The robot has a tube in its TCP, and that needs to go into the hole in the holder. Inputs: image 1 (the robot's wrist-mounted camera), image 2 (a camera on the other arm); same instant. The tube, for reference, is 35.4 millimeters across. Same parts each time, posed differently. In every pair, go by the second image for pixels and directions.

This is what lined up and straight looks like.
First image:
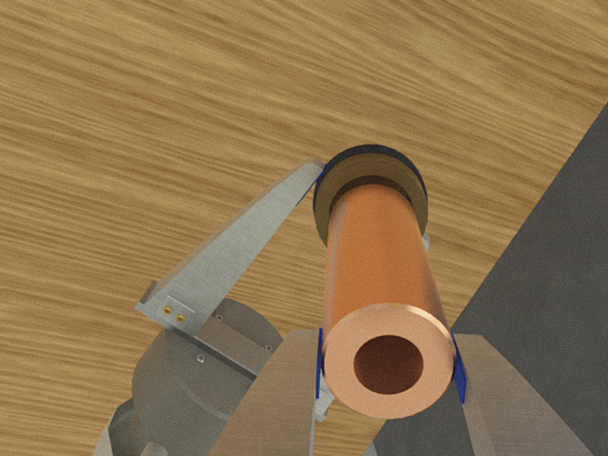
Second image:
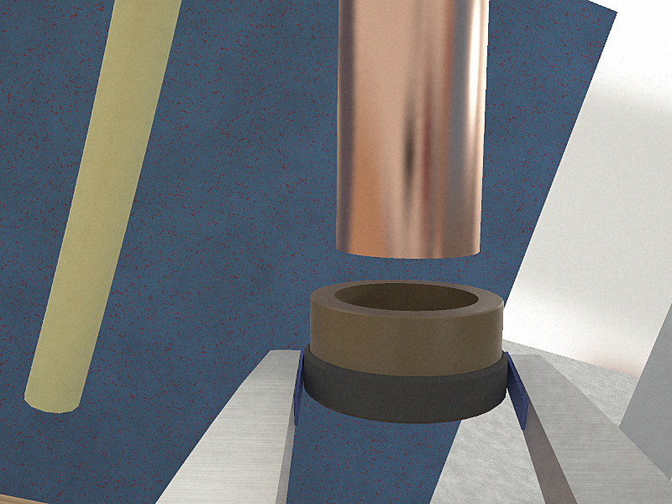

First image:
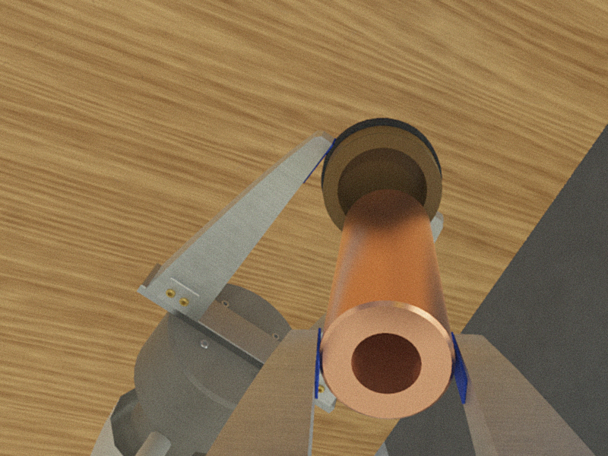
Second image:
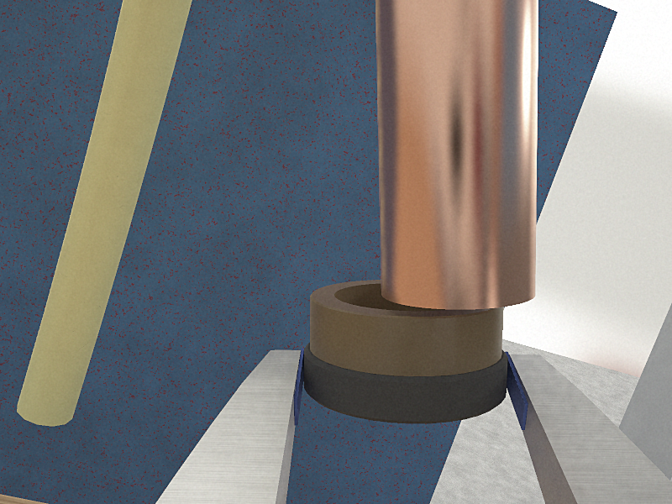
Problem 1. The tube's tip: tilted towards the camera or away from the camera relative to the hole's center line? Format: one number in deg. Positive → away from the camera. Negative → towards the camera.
+1

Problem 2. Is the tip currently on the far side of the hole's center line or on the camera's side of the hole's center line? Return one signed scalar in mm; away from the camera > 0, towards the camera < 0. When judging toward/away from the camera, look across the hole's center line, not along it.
-10.3

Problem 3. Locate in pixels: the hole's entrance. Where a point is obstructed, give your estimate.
(405, 295)

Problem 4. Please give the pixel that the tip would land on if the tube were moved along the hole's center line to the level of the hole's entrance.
(456, 305)

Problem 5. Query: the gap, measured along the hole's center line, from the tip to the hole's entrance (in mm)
3.1 mm
